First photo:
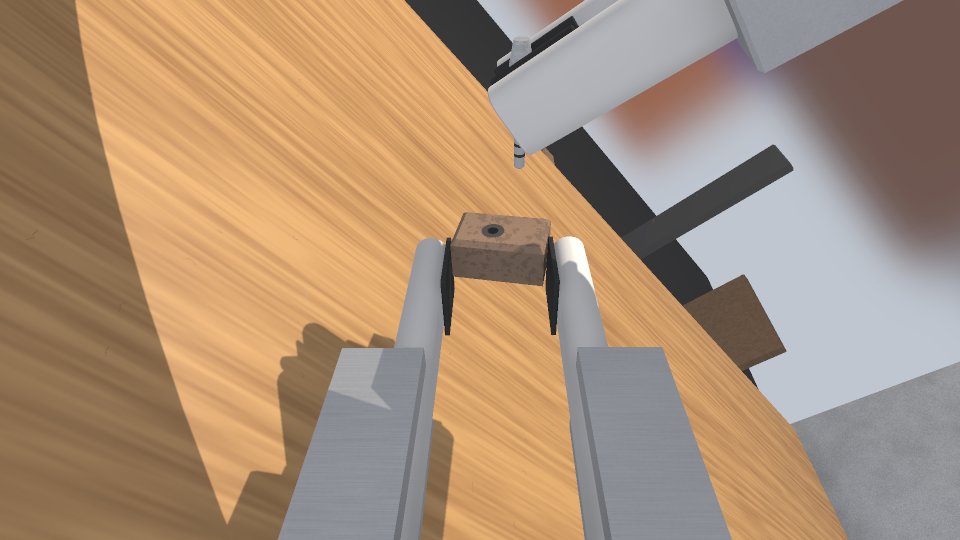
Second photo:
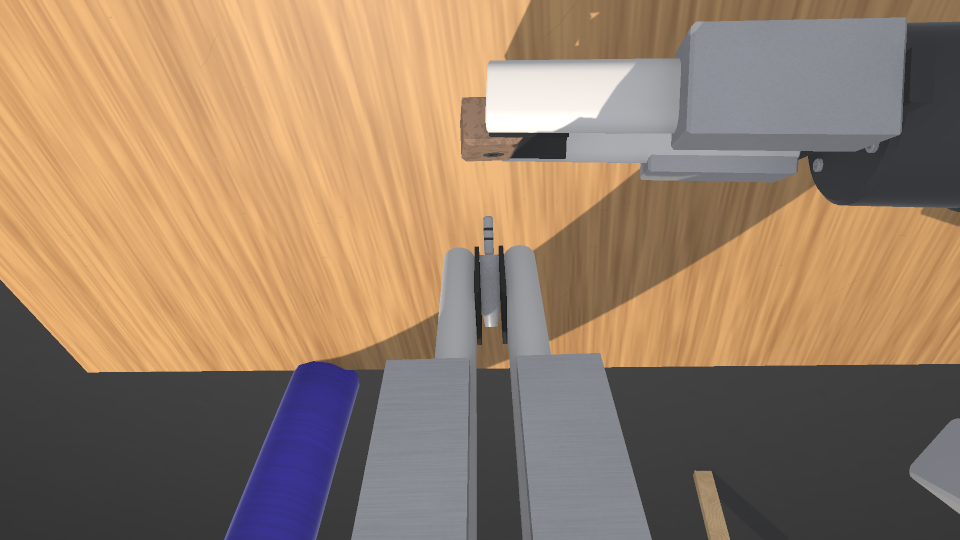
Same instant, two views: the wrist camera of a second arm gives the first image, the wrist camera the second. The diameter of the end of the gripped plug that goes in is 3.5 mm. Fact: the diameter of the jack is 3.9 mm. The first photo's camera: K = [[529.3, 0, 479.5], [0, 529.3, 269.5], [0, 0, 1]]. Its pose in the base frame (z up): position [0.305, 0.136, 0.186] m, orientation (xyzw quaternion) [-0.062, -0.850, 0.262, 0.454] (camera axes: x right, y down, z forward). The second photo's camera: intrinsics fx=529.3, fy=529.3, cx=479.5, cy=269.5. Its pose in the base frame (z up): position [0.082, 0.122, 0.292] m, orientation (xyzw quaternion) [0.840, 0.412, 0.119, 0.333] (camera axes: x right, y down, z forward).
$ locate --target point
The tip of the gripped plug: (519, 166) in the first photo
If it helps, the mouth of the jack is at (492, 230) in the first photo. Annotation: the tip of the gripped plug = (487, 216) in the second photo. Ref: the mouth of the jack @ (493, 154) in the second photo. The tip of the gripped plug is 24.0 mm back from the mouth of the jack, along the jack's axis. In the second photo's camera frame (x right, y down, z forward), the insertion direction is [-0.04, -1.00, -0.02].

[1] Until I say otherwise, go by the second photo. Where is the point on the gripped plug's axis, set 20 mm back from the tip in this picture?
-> (489, 271)

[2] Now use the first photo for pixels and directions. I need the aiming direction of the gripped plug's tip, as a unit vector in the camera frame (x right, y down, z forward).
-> [0.03, 0.77, 0.64]

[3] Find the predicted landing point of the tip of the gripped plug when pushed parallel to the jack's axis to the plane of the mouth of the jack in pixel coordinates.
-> (518, 226)

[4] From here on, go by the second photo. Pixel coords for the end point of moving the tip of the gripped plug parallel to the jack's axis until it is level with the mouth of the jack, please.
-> (485, 150)

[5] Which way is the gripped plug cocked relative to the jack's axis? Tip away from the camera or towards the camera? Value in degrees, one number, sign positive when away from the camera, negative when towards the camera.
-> +1

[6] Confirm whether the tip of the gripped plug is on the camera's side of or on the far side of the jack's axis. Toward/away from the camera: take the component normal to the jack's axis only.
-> camera's side

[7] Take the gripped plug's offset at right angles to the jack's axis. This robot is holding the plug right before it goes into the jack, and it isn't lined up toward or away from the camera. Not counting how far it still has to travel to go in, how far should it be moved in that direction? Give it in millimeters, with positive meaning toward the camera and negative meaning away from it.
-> -9.0 mm

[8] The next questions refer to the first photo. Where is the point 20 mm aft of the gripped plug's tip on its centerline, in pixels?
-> (520, 107)

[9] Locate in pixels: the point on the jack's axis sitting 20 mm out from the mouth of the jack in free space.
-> (491, 181)

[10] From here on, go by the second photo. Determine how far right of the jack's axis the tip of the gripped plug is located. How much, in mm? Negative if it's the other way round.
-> -2.9

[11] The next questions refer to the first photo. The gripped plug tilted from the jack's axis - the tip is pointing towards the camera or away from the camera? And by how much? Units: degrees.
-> 0°
